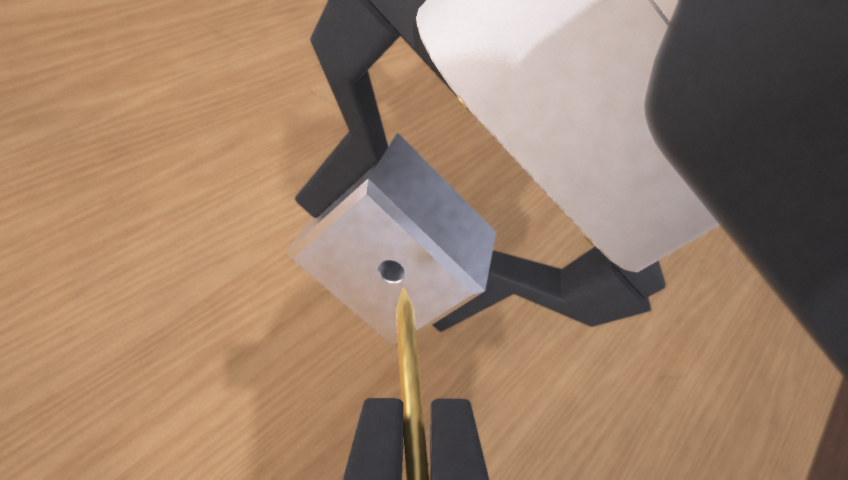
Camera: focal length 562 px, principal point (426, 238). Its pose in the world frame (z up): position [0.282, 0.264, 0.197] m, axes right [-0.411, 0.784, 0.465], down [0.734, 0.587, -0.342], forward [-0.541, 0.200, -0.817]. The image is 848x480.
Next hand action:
Swing the held nail's back end 20.3° left and 9.5° to the near side, pivoting on its tip. Shift the held nail 0.004 m left and 0.002 m to the far side. Then guide it straight in.
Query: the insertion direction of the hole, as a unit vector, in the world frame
[-0.92, 0.01, -0.40]
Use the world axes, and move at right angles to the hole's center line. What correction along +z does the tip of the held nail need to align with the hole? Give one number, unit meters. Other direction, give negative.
-0.003
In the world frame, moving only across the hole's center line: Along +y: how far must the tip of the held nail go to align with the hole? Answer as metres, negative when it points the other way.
-0.003
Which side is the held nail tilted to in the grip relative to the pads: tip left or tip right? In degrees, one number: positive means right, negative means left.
-5.1
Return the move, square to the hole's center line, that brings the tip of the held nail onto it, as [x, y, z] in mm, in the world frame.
[1.1, -3.0, -2.6]
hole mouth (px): (391, 271)
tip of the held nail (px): (403, 287)
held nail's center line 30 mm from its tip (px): (413, 423)
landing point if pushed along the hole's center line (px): (409, 272)
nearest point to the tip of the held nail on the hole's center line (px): (384, 287)
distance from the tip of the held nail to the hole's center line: 0.004 m
